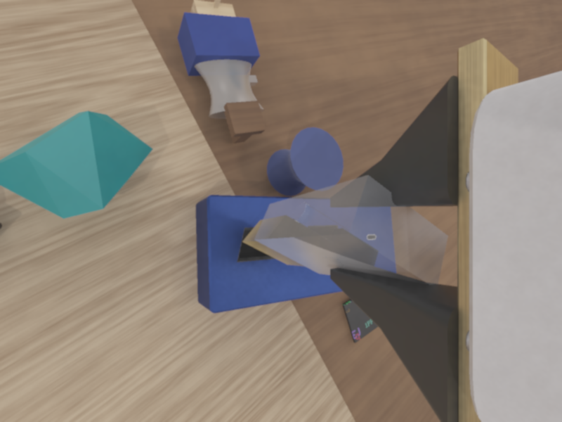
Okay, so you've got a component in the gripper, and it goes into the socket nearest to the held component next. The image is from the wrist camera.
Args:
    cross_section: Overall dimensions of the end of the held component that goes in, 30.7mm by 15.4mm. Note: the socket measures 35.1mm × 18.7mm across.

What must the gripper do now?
Twist the component 28° counterclockwise, as seen from its tail end. Move the component 1.2 mm toward the bottom of the picture and 2.0 mm to the far side. Then slide it straight in.
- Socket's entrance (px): (264, 243)
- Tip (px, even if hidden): (269, 241)
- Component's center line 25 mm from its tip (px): (292, 240)
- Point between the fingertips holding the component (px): (334, 237)
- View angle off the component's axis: 26°
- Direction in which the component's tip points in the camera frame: [-0.48, 0.11, 0.87]
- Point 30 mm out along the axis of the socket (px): (289, 242)
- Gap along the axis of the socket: 10.9 mm
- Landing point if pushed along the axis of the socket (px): (261, 241)
